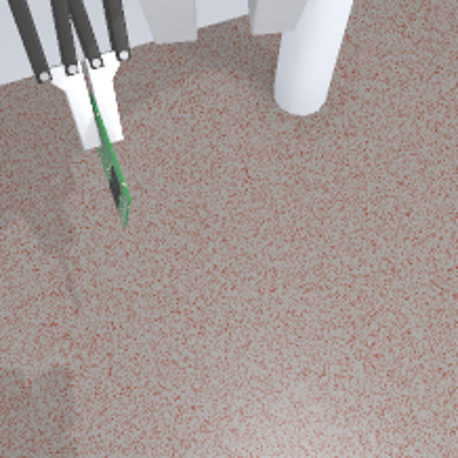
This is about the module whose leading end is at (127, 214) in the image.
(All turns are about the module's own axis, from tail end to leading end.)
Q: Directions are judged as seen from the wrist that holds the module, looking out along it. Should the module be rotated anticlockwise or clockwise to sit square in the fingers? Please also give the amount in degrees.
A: 4.6° clockwise

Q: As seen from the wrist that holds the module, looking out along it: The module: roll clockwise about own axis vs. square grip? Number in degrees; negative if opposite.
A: -4.6

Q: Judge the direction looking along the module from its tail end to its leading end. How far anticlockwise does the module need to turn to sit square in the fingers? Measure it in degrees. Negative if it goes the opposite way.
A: -4.6
